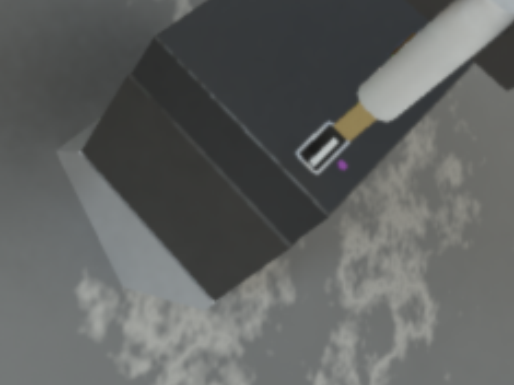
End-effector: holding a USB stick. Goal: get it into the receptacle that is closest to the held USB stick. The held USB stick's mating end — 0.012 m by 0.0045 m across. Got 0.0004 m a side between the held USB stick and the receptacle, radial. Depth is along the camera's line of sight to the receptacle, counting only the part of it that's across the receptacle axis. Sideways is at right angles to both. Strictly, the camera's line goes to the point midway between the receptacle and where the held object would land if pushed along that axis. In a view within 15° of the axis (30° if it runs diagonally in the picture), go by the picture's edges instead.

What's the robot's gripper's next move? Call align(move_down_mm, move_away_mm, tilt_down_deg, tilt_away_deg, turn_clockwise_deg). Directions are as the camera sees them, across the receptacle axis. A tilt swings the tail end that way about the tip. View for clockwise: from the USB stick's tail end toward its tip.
align(0.0, 0.1, 0, 1, 0)

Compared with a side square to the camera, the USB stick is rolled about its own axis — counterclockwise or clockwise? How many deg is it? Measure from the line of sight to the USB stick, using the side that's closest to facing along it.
2 deg counterclockwise

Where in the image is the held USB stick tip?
[356, 119]

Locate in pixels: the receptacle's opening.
[323, 147]

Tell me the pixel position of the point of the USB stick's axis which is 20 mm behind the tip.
[412, 70]

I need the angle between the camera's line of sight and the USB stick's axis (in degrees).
43

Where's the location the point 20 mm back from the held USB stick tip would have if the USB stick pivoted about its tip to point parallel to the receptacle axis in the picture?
[413, 69]

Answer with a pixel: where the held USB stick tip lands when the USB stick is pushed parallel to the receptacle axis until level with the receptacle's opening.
[323, 147]
